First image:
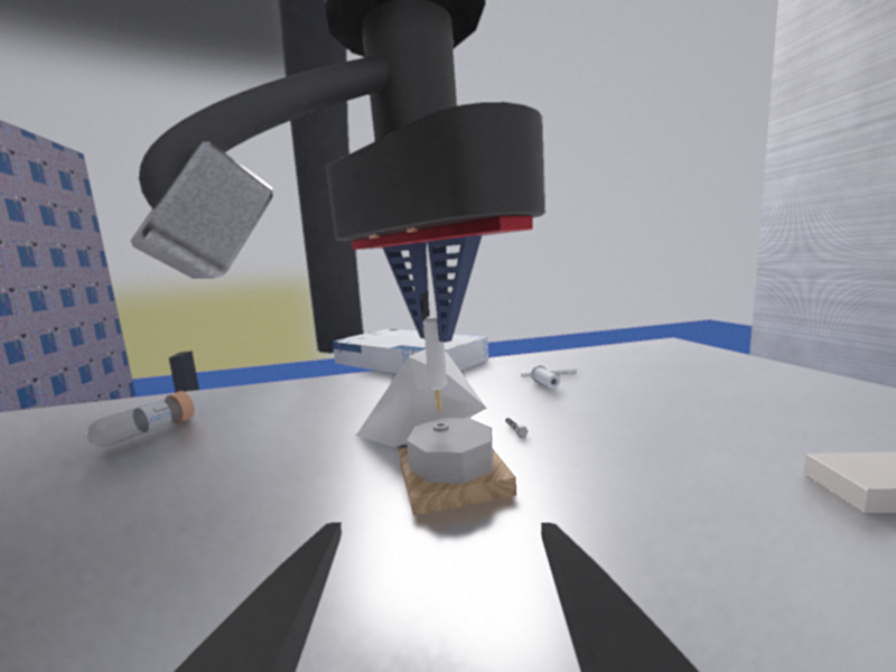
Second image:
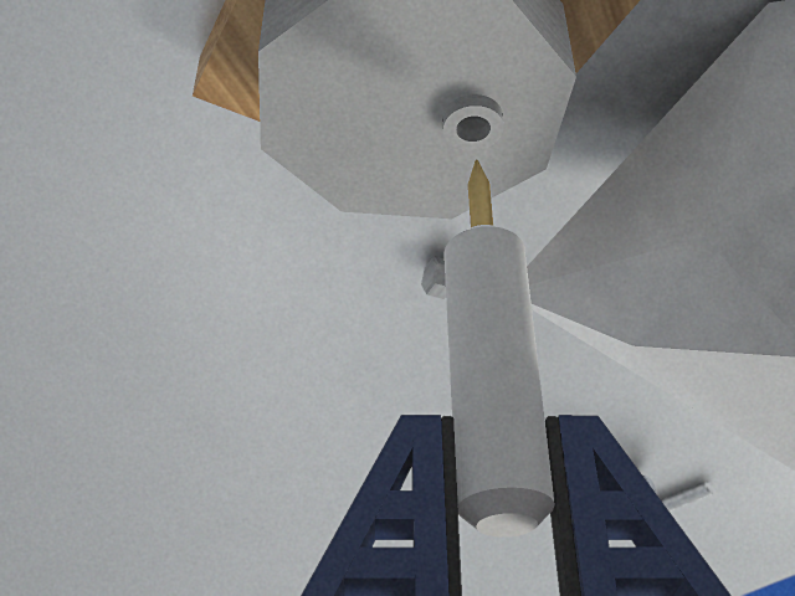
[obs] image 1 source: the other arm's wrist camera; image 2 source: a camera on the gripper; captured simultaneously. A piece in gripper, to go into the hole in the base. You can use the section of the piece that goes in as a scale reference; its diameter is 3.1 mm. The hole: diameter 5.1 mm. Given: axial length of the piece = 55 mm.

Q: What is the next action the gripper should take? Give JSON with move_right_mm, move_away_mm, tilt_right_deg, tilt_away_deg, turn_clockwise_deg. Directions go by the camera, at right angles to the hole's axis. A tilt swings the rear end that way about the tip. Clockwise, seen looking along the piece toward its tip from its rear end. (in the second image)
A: {"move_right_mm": -0.1, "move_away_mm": 0.6, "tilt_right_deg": 0, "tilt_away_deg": -1, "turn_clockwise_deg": 0}
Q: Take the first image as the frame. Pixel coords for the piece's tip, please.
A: (439, 413)
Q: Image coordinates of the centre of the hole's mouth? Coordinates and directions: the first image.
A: (440, 424)
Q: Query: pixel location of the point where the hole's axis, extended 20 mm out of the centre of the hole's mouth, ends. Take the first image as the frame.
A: (438, 391)
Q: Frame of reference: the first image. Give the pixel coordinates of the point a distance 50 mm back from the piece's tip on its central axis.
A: (433, 325)
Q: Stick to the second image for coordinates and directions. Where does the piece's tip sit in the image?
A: (476, 160)
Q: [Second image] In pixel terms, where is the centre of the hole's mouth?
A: (473, 129)
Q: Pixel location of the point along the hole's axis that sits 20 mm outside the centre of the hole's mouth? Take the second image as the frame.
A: (481, 231)
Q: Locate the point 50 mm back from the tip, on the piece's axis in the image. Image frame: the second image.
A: (503, 485)
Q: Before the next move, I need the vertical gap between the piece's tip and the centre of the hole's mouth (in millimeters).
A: 7 mm
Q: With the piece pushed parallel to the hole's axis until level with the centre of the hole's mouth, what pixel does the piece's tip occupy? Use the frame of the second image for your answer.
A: (474, 126)
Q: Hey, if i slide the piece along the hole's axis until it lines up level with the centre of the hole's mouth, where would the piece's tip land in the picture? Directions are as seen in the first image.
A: (440, 425)
